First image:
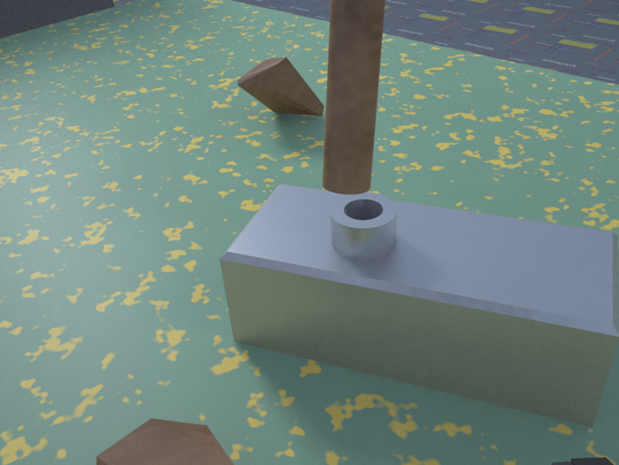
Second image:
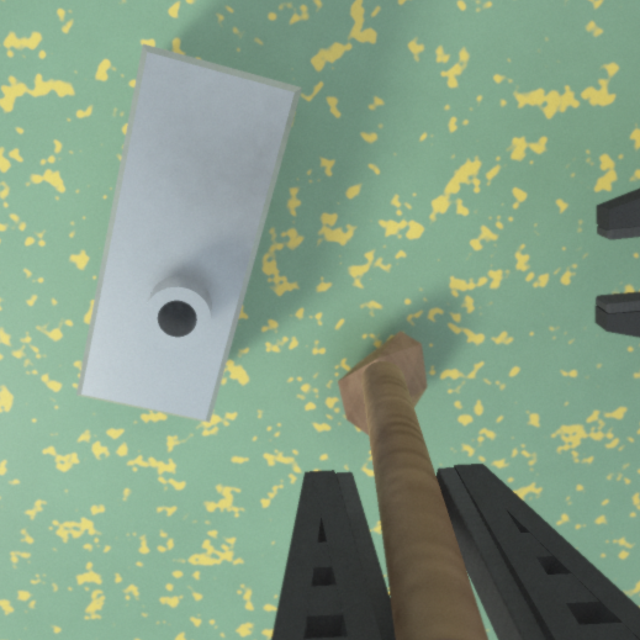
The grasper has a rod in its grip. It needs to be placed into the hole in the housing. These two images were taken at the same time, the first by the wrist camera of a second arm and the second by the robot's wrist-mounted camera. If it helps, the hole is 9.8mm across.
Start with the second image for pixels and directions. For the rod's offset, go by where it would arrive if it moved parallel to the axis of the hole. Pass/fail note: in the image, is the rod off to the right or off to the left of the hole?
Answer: Off to the right

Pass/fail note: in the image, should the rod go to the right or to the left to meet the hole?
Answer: To the left

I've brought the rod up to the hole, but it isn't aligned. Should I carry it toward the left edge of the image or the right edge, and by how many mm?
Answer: The left edge, 41.7 mm

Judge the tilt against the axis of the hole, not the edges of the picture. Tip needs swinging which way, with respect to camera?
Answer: Toward the camera.

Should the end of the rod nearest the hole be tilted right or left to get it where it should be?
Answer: left

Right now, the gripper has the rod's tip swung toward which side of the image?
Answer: Right

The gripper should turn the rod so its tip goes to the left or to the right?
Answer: So the tip goes to the left.

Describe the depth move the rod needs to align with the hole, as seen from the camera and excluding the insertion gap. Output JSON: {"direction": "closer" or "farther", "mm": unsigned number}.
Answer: {"direction": "closer", "mm": 8.0}
